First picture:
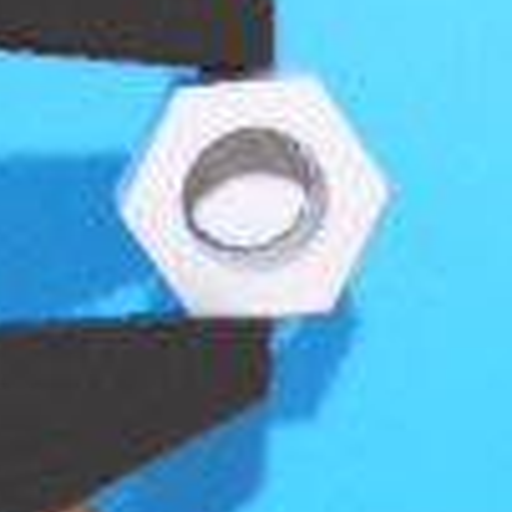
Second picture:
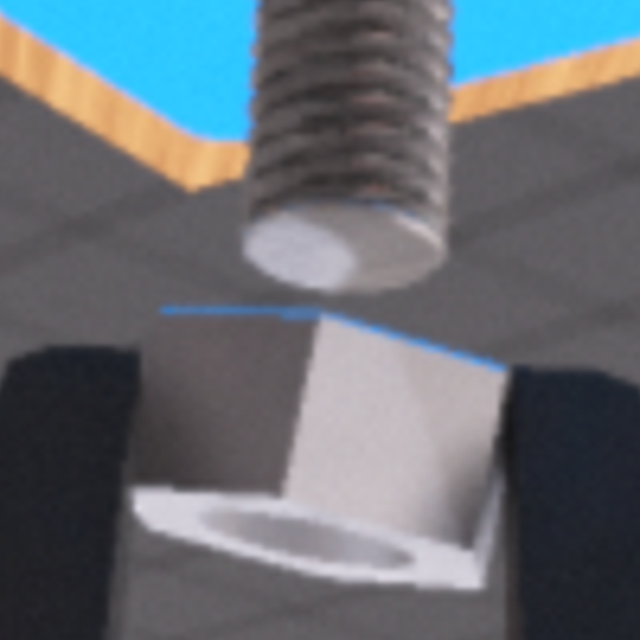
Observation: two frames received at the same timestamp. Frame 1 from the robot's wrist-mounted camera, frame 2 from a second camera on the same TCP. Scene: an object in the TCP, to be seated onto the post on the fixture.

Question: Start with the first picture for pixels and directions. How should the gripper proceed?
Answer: Tilt the object's back end 8° left and 9° up in the image, pivoting on its leading end. Then push it straight on.
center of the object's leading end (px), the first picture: [242, 181]
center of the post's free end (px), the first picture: [244, 183]
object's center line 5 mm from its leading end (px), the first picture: [249, 192]
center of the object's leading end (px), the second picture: [340, 361]
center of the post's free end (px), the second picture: [343, 253]
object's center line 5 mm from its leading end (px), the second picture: [319, 465]
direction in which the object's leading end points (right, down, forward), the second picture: [0.20, -0.94, 0.27]
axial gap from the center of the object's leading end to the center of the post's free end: 5.4 mm
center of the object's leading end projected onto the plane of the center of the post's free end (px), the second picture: [345, 254]
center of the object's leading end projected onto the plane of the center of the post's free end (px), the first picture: [244, 181]
